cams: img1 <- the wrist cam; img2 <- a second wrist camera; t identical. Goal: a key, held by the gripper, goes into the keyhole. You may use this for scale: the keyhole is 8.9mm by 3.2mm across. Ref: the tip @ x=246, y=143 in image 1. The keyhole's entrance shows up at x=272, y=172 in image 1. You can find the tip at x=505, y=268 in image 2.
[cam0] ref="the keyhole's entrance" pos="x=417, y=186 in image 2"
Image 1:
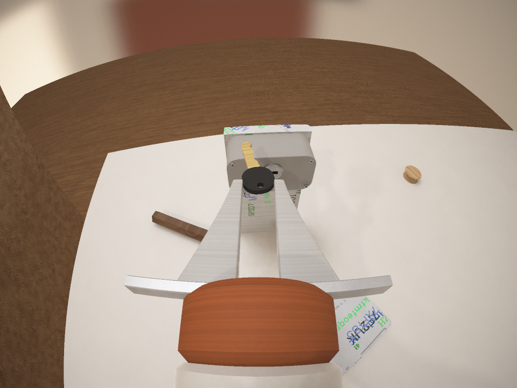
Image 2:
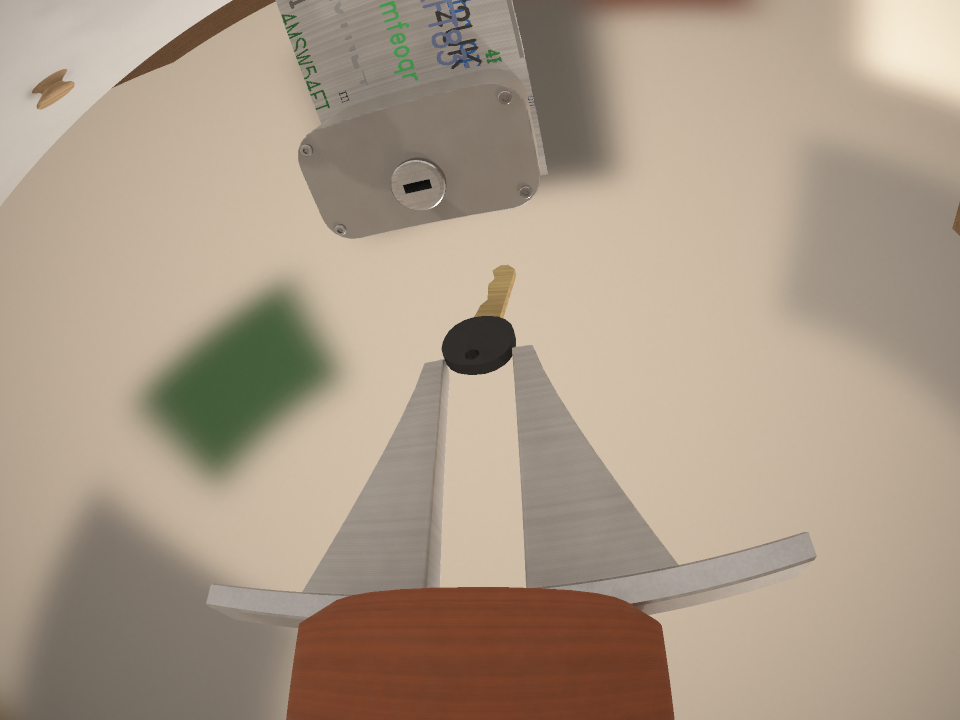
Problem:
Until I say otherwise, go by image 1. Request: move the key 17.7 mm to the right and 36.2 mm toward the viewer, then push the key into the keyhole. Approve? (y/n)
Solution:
No. That move goes the wrong way. Tilt the key's tail end 9° to the left, pivoting on its tip. Move the key 17.7 mm to the right and 36.2 mm away from the viewer. Then guide it straight in.
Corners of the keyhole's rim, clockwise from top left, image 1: x=267, y=171, x=277, y=171, x=277, y=173, x=267, y=174
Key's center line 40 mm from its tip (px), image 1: x=258, y=182
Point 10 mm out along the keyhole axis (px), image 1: x=274, y=181
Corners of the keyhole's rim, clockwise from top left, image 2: x=402, y=185, x=429, y=178, x=432, y=188, x=405, y=193
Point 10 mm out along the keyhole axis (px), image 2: x=410, y=199
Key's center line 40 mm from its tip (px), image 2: x=477, y=349
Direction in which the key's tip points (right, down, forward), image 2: [0.23, -0.70, 0.67]
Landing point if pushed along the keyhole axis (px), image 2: x=505, y=264
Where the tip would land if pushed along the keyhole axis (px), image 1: x=245, y=141
